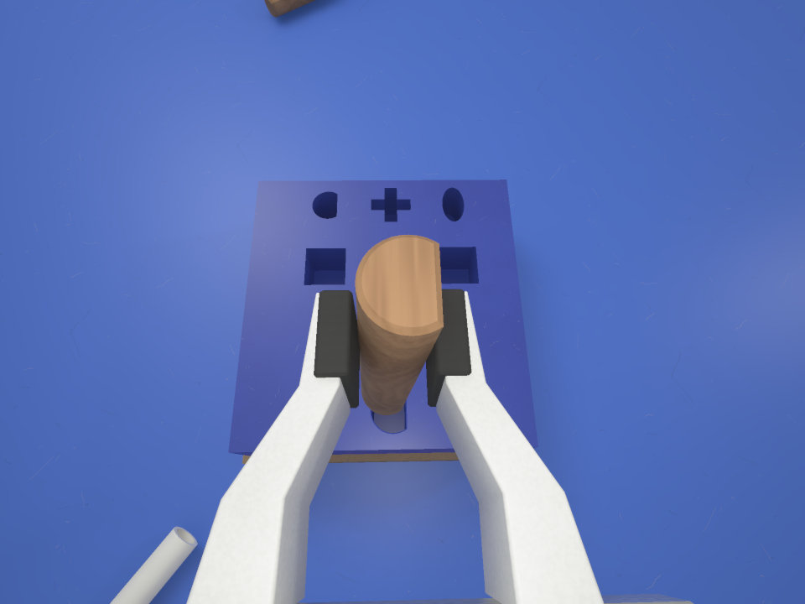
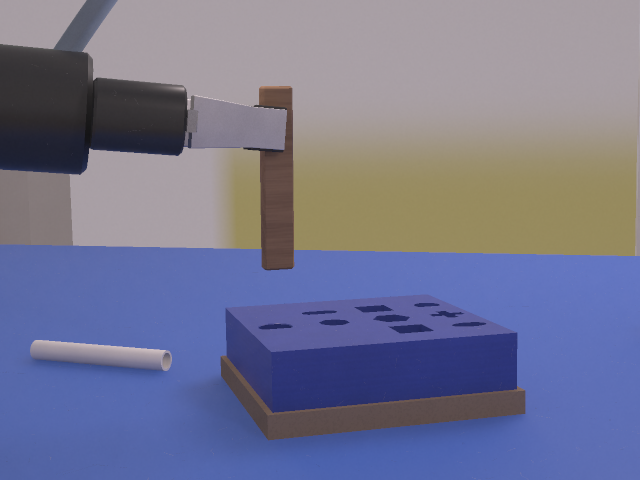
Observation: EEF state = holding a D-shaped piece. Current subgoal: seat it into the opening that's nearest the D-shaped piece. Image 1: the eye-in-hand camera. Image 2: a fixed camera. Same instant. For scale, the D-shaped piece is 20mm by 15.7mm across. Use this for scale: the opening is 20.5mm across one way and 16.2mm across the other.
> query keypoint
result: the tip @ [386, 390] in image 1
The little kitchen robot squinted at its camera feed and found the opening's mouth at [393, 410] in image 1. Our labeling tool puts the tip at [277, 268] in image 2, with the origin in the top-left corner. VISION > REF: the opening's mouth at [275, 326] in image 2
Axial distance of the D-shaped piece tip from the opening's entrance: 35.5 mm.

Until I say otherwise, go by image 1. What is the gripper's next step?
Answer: Swing the D-shaped piece's upper end 3 deg to the left, pivoting on its tip. Shift the D-shaped piece 3 mm to the right and 3 mm toward the bottom of the picture. Then guide it straight in.
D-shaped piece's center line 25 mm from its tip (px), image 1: [389, 377]
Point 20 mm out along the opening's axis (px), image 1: [393, 403]
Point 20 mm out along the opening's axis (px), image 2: [274, 294]
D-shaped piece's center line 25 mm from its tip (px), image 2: [277, 227]
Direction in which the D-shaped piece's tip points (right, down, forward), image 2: [0.01, 0.99, 0.17]
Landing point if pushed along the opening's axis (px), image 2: [279, 325]
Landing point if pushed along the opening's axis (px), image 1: [387, 403]
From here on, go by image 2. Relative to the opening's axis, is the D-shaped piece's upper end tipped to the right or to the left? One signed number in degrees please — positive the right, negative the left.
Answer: 1
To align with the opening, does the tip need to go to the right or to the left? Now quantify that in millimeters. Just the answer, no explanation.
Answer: 2 mm left
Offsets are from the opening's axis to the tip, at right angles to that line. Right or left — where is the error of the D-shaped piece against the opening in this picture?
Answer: Right
